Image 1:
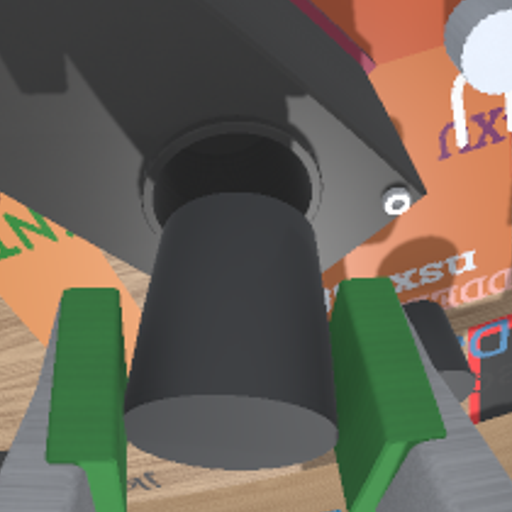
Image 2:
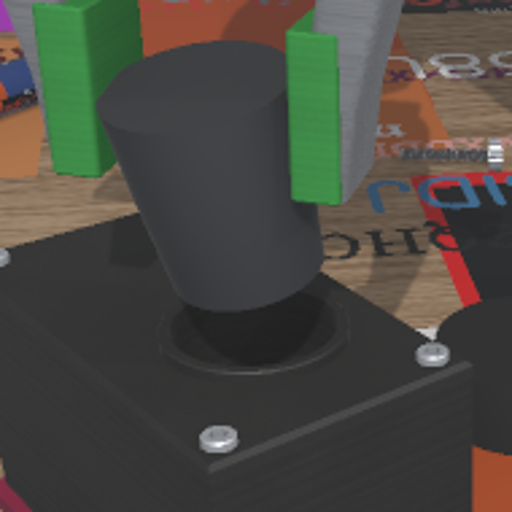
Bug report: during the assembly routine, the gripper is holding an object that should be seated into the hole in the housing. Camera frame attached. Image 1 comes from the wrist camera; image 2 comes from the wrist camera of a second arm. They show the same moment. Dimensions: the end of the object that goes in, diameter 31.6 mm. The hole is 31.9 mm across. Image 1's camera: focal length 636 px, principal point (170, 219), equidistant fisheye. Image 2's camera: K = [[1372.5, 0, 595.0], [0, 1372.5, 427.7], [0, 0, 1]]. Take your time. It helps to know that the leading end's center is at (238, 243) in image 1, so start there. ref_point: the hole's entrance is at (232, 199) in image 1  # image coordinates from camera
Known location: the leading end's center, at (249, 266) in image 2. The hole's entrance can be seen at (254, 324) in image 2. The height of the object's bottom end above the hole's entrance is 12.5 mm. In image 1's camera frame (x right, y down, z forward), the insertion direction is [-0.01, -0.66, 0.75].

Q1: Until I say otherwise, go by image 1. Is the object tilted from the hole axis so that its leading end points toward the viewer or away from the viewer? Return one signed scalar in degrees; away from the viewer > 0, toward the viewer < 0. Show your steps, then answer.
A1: If it were straight, the object would be seen about 44° from end-on
It's seen about 53° from end-on
Its rear end leans 53 - 44 = 9° away from the viewer, so its leading end points toward the viewer
=> -9
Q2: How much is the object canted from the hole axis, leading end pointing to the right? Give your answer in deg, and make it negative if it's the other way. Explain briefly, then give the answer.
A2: Leading end at (238, 243)
30 mm back along its center line: (231, 395)
If it were straight, that would be at (255, 380)
The difference has a component of 26.7 px to the left
At about 6.49 px/mm, that's 26.7 / 6.49 = 4.1 mm
Its rear end leans asin(4.1 / 30) = 8° that way, so its leading end points to the right
=> 8
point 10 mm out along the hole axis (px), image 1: (237, 234)
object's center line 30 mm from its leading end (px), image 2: (206, 123)
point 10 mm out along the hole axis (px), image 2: (250, 278)
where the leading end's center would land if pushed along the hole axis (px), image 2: (254, 324)
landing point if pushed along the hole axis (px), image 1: (232, 200)
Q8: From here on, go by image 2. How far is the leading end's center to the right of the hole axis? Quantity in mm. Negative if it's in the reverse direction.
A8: 0.0
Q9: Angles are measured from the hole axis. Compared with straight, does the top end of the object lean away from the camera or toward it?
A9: toward
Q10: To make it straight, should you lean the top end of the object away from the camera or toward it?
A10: away
